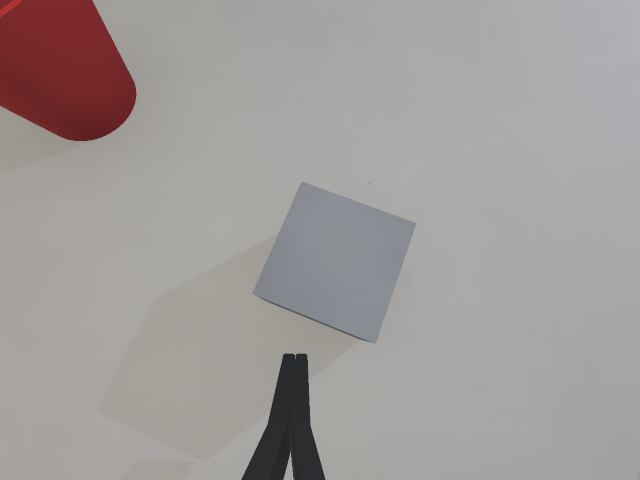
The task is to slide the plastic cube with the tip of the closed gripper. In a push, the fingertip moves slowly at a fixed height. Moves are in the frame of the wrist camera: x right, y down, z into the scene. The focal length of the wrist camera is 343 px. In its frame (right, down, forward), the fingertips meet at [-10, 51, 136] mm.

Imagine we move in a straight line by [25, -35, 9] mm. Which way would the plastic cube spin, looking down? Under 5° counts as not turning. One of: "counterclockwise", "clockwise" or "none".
counterclockwise

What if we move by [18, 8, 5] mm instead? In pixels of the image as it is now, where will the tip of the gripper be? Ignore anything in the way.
[339, 384]

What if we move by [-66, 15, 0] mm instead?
[127, 407]

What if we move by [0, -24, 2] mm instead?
[296, 307]

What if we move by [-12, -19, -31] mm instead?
[250, 346]

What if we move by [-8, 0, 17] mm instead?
[281, 355]

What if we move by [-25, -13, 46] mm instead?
[254, 312]
